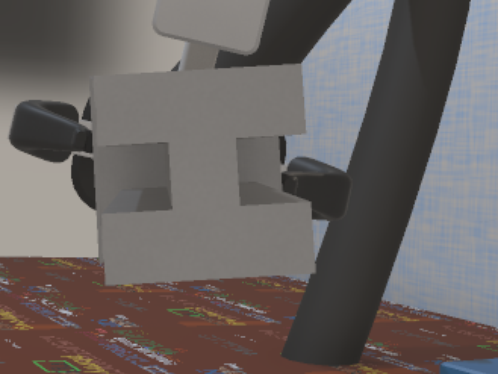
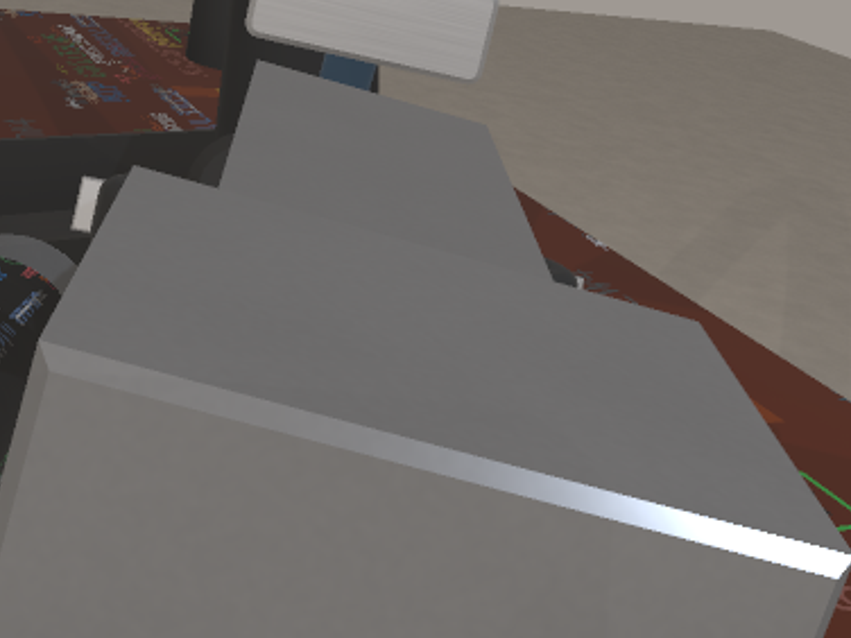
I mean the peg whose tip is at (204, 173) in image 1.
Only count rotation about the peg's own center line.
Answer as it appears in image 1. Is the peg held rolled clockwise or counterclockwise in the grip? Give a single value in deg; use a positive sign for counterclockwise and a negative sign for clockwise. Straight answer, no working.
+16
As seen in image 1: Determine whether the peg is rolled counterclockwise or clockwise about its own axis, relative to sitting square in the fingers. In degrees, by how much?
counterclockwise, 16°
